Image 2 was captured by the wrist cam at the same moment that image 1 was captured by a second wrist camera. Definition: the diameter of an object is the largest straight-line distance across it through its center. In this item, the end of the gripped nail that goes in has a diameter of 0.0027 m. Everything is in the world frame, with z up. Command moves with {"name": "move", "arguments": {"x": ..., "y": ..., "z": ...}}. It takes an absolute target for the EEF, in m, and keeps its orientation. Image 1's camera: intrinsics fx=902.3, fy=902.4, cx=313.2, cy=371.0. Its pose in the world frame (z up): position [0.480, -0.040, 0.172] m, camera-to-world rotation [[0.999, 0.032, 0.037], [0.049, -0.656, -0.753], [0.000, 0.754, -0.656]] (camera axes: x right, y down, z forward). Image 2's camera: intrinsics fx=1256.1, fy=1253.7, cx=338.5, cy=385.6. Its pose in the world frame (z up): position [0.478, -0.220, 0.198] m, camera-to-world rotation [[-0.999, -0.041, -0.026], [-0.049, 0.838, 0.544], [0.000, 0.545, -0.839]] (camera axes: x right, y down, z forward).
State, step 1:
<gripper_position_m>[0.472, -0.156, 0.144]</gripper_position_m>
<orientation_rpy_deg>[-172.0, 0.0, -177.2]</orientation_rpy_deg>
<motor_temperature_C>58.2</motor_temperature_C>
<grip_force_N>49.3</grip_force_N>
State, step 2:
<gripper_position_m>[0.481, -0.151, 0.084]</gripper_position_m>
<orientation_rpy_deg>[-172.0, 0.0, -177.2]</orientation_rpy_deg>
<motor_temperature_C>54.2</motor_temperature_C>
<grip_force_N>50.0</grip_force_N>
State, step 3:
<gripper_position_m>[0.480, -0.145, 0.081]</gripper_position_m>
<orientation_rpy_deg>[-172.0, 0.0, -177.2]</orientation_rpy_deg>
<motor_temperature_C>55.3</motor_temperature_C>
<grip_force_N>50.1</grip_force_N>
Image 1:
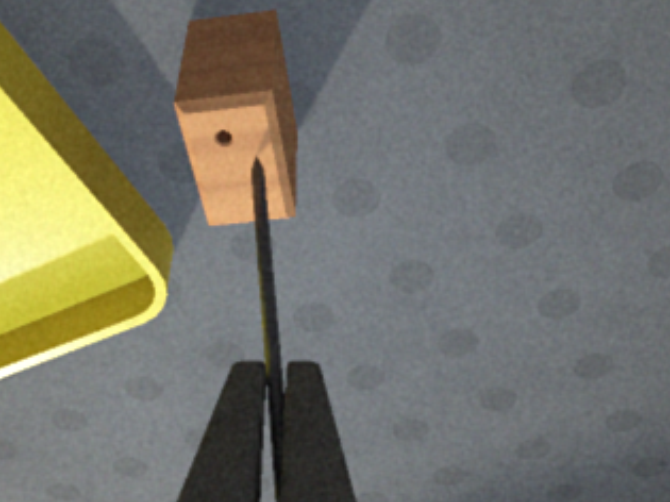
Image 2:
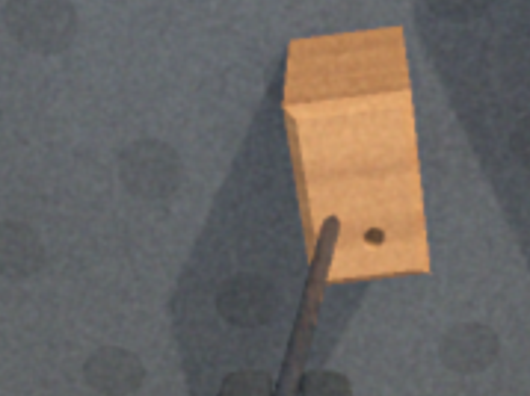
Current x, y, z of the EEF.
[0.480, -0.145, 0.081]

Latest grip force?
50.1 N
